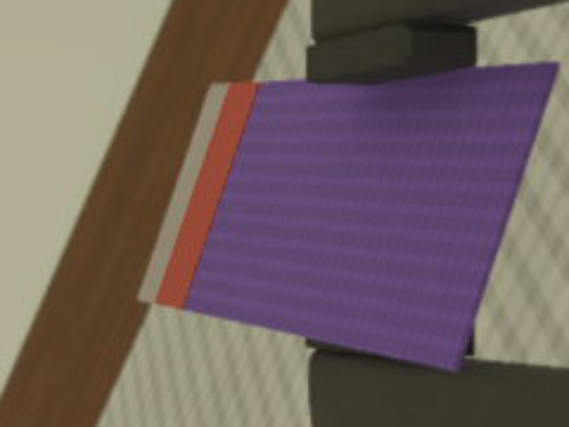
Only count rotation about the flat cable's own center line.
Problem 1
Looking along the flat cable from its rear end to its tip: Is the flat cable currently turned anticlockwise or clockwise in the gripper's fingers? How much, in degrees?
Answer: clockwise, 19 deg
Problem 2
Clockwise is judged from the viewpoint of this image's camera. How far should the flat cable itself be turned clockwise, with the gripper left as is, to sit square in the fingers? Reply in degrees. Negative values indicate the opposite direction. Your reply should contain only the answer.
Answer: -19
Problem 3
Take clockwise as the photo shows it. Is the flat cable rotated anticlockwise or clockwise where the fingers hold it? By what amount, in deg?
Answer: clockwise, 19 deg
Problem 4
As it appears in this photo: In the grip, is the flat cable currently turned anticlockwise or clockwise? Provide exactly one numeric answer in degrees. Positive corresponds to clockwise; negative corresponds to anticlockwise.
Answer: 19
